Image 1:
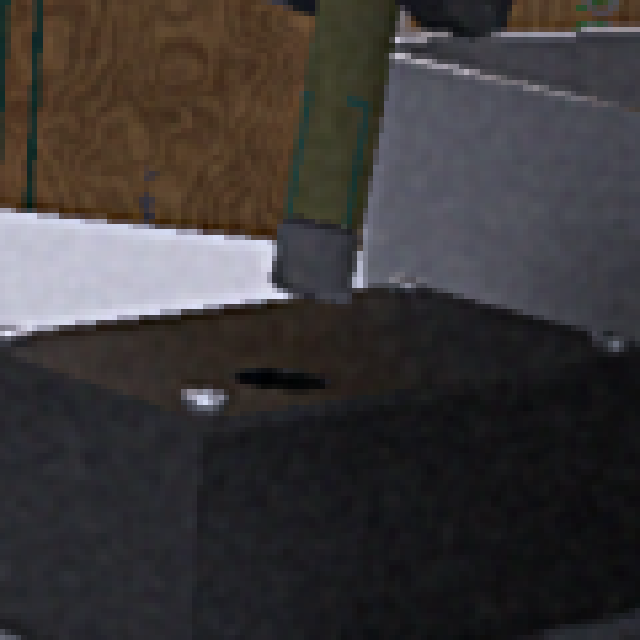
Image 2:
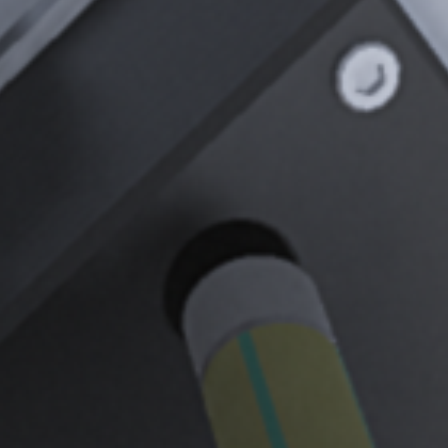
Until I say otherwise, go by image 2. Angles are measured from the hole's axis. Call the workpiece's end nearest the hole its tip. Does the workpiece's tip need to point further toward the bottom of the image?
Yes
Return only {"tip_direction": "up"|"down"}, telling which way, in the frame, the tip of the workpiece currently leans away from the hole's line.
{"tip_direction": "up"}
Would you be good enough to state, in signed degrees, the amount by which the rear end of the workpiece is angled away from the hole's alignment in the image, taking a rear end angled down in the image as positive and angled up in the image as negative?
+12.3°
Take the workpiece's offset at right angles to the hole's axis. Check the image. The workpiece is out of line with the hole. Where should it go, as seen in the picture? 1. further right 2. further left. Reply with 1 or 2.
1
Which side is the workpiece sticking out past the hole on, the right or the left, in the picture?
left
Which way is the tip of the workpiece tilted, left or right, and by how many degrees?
Right, 8.8 degrees
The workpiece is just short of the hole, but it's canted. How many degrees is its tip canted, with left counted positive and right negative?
-8.8°
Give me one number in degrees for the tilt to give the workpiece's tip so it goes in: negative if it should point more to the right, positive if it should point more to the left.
+8.8°
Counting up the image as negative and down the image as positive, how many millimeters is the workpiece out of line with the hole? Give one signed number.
-3 mm
